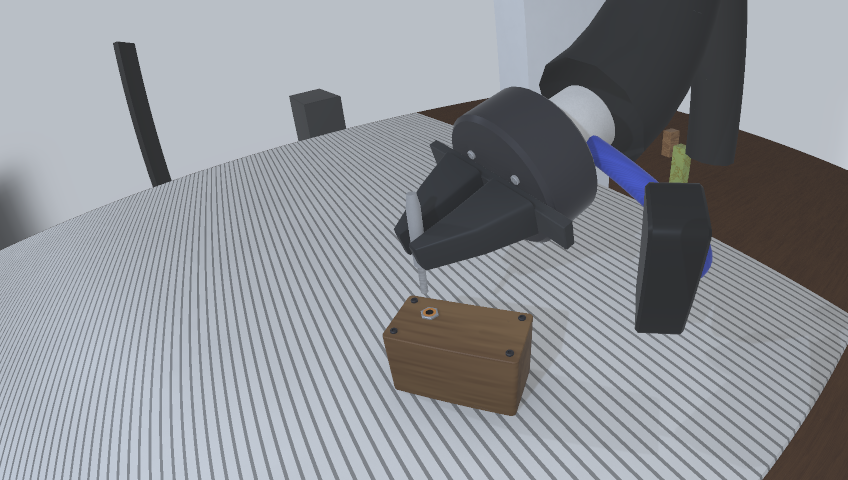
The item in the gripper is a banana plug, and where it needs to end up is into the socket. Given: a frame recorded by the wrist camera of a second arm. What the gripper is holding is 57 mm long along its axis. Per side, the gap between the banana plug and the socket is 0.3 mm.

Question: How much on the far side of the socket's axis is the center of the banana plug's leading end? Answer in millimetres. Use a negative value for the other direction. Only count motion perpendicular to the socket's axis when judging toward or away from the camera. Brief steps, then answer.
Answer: Bottom at (424,292), socket at (429,312)
Gap along the axis ≈ 15.9 mm
Pushed straight in, it lands at (427,315)
Its miss has a component of 3.1 px nearer to the camera
Scale that way ≈ 1.14 px/mm
Offset = 3.1 / 1.14 = 2.7 mm
Answer: -2.7

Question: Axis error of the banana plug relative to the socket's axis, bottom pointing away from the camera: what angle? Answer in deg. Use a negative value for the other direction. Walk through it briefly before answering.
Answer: Bottom at (424,292)
50 mm back along its center line: (413,206)
If it were straight, that would be at (413,206)
The difference has a component of 0.0 px further from the camera
At about 0.9 px/mm, that's 0.0 / 0.9 = 0.0 mm
Its tail end leans asin(0.0 / 50) = 0° that way
Answer: 0

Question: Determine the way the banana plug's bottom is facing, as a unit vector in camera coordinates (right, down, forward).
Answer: [0.11, 0.86, 0.50]

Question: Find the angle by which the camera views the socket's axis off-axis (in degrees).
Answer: 51°

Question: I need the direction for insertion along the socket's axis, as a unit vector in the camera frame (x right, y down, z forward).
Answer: [0.11, 0.86, 0.50]

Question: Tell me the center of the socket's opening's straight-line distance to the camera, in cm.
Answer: 24.0 cm

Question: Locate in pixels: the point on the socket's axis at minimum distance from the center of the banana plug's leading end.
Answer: (426,289)
